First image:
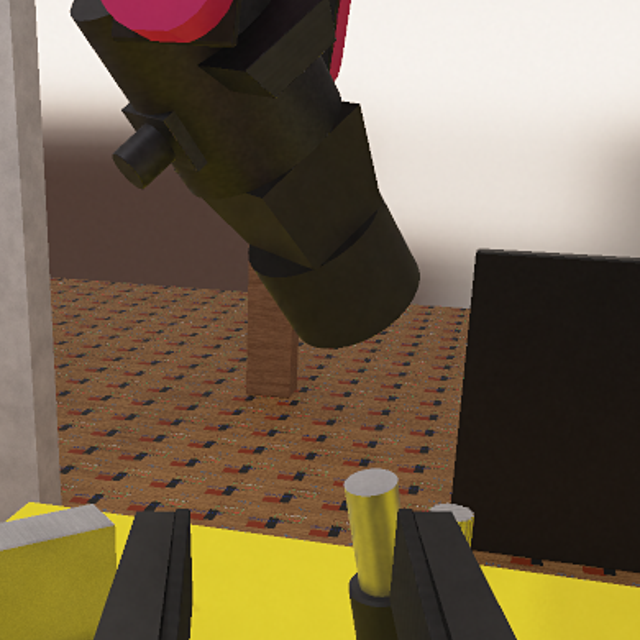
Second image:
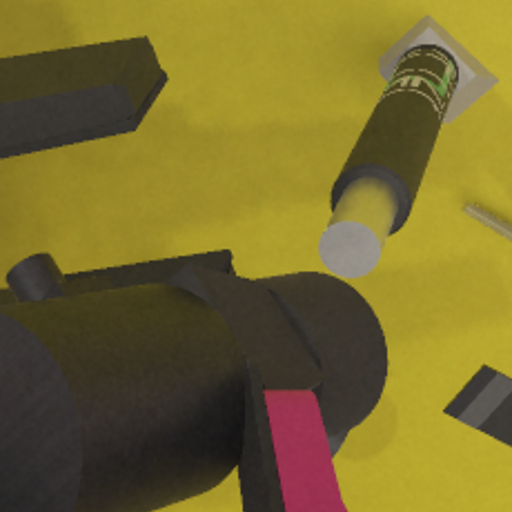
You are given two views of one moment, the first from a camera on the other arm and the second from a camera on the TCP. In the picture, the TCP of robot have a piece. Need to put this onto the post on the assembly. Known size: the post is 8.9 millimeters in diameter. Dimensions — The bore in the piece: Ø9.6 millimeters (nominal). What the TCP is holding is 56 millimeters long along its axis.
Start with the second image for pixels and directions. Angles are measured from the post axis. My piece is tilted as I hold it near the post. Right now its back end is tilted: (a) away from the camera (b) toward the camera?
b
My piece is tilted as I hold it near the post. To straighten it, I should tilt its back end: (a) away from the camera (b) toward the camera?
a
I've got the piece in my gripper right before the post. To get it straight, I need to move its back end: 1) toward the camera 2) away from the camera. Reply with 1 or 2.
2
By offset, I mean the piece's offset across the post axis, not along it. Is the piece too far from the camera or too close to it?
Too far from the camera, by 1 mm.
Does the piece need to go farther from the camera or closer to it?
Closer to the camera, by 1 mm.
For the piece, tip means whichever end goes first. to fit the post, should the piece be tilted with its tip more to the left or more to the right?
left
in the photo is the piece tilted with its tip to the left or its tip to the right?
right
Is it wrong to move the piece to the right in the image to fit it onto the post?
Yes
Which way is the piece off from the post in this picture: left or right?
right
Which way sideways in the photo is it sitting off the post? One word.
right
